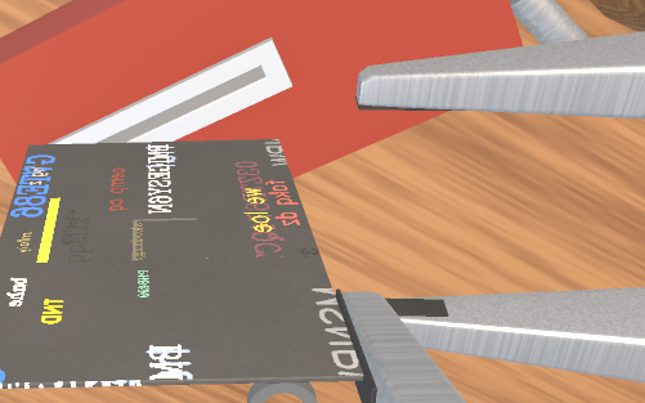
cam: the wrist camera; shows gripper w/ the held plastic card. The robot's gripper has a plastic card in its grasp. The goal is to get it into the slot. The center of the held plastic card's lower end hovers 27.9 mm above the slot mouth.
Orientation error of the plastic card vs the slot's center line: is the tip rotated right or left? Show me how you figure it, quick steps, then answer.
Tip at [153, 143]
50 mm back along its center line: [156, 253]
If it were straight, that would be at [141, 254]
The difference has a component of 13.9 px right
At about 5.97 px/mm, that's 13.9 / 5.97 = 2.3 mm
Its rear end leans asin(2.3 / 50) = 3° that way, so its tip points left
=> Left
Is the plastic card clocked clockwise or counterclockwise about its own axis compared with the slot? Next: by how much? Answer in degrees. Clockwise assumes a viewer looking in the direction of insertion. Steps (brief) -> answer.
Across its tip, its midline runs from [35, 146] to [271, 140]
Matched to the slot, that would run from [50, 192] to [262, 91]
So it's rolled about 26° clockwise
=> 26° clockwise
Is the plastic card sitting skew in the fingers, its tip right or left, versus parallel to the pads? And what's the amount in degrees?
0°
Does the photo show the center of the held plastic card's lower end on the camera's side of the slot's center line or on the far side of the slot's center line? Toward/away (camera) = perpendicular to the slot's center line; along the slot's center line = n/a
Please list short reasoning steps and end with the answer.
Tip at [153, 143], slot at [159, 121]
Gap along the axis ≈ 27.9 mm
Pushed straight in, it lands at [157, 100]
Its miss has a component of 20.1 px towards the camera
Scale that way ≈ 3.89 px/mm
Offset = 20.1 / 3.89 = 5.2 mm
=> Camera's side
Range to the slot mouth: 22.2 cm
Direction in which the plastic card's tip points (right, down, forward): [0.00, -0.49, 0.87]
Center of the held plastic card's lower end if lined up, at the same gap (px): [154, 165]
